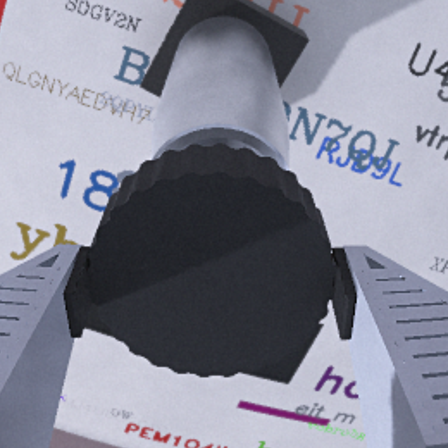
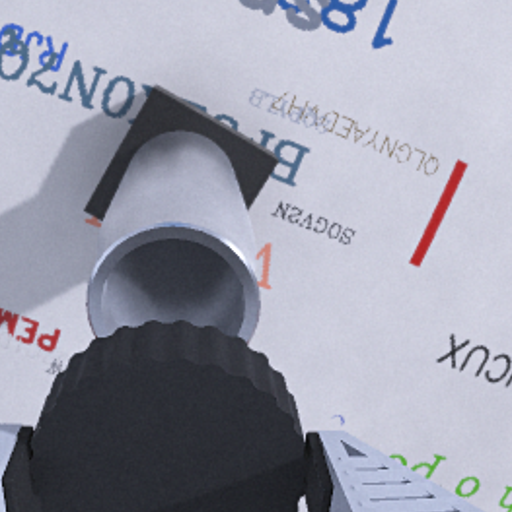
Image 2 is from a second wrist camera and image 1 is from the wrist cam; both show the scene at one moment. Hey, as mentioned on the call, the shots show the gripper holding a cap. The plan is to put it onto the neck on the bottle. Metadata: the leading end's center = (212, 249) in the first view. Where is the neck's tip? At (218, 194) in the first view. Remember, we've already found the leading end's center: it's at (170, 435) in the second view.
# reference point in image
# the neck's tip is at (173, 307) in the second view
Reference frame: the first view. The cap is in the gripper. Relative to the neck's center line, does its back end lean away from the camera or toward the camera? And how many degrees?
2 degrees toward

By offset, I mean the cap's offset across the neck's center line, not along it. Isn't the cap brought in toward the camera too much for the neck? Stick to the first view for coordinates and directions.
Yes

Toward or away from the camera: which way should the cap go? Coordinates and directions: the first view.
Away from the camera

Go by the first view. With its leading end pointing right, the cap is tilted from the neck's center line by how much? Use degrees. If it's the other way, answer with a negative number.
0

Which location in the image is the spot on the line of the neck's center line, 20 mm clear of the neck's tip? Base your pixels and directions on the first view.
(216, 232)

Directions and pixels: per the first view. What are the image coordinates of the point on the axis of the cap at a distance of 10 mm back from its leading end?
(211, 275)

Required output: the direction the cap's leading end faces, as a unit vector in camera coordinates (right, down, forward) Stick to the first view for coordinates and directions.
[-0.01, -0.31, 0.95]

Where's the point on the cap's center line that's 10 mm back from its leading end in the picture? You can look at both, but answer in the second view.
(168, 468)

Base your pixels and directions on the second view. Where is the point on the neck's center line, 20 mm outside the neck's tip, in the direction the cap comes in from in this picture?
(170, 344)

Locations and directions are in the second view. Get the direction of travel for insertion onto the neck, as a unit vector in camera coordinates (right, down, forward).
[0.00, -0.33, 0.94]

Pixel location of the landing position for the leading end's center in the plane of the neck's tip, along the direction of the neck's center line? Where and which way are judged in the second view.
(174, 341)

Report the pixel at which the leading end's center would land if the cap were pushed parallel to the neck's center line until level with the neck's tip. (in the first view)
(216, 166)
